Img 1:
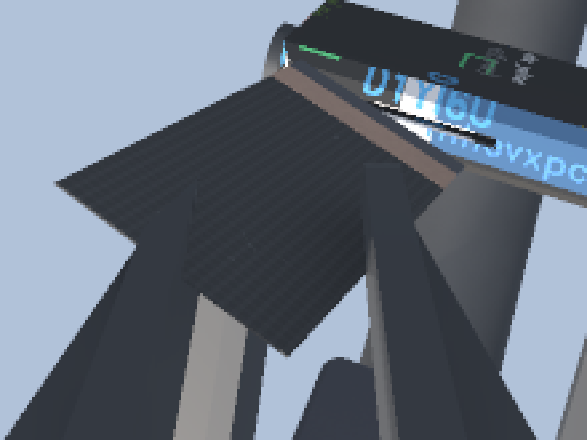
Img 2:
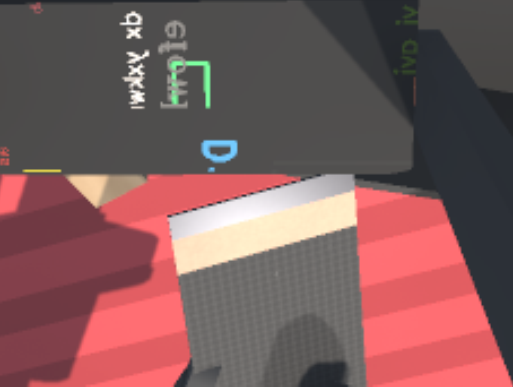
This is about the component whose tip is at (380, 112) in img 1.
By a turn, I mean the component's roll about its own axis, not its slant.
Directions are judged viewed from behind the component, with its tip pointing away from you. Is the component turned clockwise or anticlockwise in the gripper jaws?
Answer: clockwise

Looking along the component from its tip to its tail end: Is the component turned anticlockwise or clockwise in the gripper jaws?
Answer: anticlockwise
